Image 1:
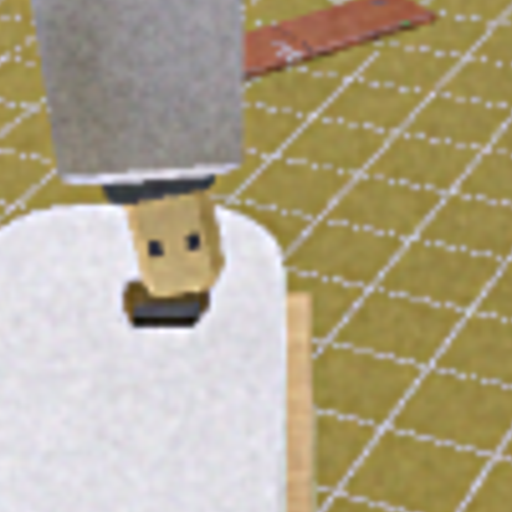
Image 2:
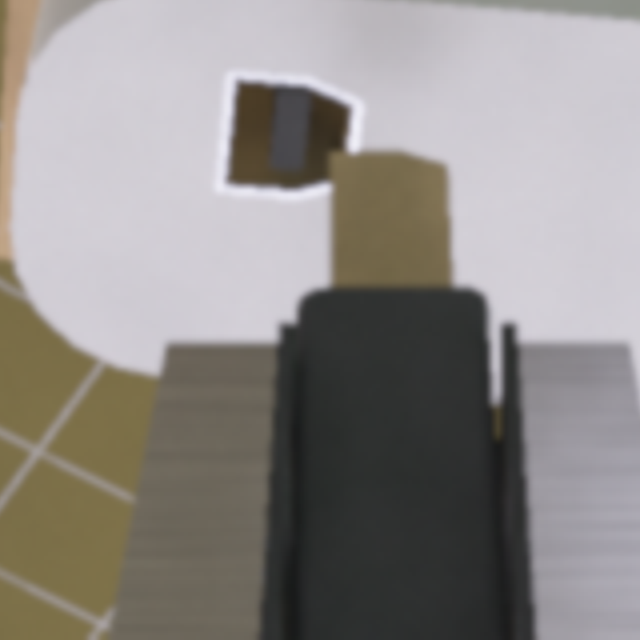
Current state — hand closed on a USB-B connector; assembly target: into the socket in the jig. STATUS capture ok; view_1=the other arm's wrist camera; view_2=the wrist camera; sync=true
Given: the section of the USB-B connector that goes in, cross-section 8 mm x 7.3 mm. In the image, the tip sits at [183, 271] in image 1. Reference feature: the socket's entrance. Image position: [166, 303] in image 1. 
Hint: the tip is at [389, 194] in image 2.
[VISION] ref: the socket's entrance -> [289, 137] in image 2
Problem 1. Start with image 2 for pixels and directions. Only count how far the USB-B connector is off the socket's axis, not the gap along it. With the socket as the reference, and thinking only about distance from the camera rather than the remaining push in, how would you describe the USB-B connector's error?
Closer to the camera than the target

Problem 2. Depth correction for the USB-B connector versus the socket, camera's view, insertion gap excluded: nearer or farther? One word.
farther

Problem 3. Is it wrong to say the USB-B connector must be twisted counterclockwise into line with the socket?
Yes

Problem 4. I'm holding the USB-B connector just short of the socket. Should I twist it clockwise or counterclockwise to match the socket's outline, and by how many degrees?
Clockwise, 6 degrees.

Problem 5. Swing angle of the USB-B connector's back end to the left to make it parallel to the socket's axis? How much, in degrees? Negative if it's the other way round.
1

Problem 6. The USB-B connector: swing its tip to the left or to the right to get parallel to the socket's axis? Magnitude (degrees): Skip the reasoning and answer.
1° right

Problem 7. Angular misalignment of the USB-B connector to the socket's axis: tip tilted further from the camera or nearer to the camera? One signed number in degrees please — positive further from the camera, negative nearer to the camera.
-7

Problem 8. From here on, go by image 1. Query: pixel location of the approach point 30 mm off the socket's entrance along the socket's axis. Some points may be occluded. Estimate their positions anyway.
[145, 37]

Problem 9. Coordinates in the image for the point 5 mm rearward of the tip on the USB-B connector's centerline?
[173, 228]

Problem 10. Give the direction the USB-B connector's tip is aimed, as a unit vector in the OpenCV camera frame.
[0.20, 0.84, 0.51]

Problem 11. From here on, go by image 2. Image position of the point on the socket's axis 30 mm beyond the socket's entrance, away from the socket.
[270, 464]

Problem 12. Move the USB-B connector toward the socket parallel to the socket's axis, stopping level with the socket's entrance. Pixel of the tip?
[389, 114]

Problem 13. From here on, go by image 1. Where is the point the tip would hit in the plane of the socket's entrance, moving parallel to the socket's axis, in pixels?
[188, 342]
